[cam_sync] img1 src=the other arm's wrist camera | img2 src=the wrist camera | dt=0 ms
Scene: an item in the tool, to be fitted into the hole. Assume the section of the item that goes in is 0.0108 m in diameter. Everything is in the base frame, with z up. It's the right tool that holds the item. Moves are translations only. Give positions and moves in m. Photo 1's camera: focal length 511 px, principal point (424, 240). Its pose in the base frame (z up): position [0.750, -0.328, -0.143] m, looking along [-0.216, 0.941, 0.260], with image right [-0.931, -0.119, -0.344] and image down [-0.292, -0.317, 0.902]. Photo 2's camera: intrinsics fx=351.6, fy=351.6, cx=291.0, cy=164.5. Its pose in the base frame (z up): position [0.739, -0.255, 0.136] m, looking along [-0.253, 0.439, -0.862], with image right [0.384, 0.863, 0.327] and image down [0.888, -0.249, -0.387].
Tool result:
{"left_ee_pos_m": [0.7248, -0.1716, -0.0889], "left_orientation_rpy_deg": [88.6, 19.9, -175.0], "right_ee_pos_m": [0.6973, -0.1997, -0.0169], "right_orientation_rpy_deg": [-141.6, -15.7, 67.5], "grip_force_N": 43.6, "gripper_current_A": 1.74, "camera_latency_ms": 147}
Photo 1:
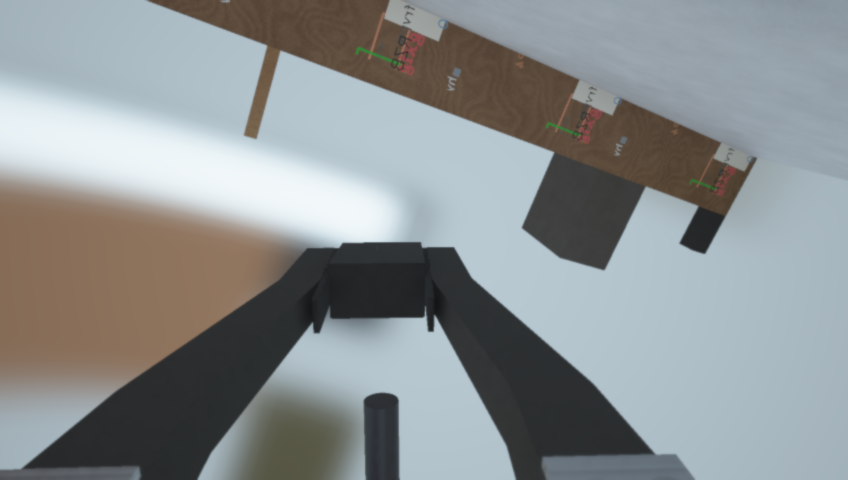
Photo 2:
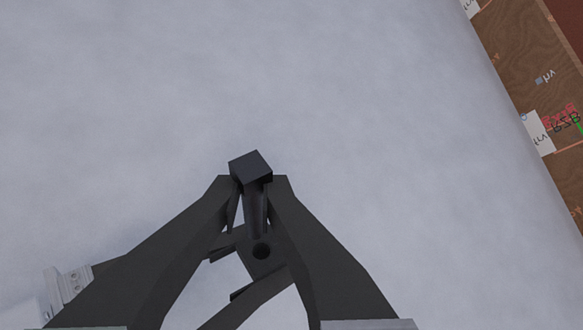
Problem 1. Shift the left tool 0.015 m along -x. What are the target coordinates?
[0.7098, -0.1716, -0.0889]
